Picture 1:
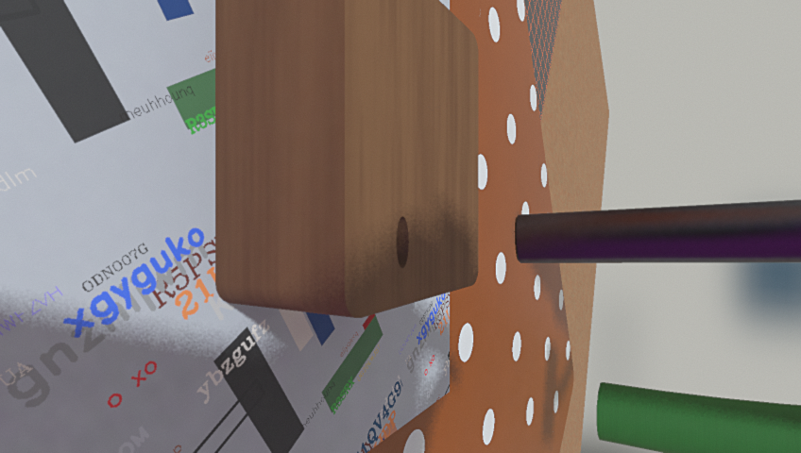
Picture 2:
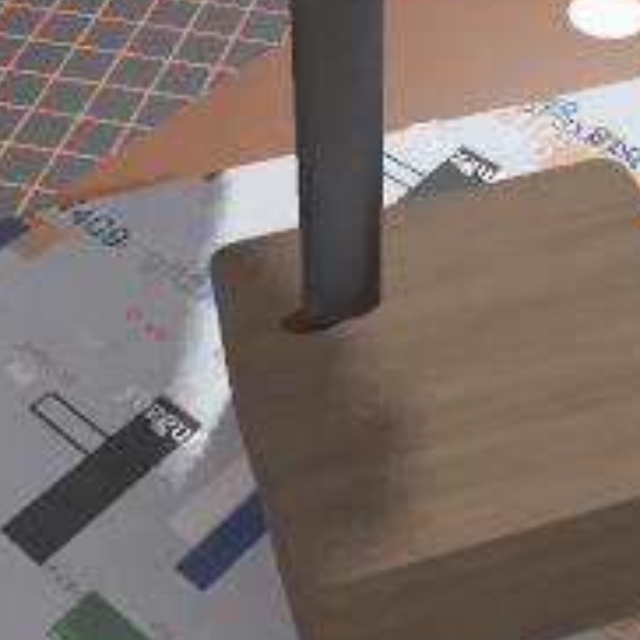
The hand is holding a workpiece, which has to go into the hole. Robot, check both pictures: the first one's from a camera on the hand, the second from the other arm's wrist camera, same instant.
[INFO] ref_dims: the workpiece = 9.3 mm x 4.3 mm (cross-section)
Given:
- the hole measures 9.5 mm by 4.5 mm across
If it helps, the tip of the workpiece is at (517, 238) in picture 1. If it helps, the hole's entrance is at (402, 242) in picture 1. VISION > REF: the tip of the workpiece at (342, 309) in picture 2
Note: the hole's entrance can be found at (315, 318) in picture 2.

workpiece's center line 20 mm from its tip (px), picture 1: (633, 235)
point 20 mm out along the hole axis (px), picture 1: (510, 244)
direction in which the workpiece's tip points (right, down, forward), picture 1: [-0.87, 0.04, 0.49]
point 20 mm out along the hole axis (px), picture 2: (305, 210)
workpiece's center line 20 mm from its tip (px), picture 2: (340, 183)
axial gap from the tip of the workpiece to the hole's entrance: 17.0 mm
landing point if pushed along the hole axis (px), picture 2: (349, 400)
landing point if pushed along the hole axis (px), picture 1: (436, 237)

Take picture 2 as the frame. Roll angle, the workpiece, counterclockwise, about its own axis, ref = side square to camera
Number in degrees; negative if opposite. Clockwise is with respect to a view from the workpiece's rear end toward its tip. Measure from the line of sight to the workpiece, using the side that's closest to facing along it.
15

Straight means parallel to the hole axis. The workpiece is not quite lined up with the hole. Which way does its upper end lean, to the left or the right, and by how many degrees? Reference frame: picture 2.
To the right, 2°

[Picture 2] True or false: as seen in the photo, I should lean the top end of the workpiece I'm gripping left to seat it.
True

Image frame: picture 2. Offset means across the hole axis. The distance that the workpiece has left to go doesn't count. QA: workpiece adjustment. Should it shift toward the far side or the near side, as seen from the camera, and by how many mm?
Far side, 13.8 mm

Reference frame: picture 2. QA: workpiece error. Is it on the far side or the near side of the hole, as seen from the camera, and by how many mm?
Near side, 13.8 mm

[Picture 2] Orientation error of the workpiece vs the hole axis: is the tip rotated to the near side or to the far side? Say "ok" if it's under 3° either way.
ok

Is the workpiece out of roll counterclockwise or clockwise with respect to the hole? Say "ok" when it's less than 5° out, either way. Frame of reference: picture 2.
ok
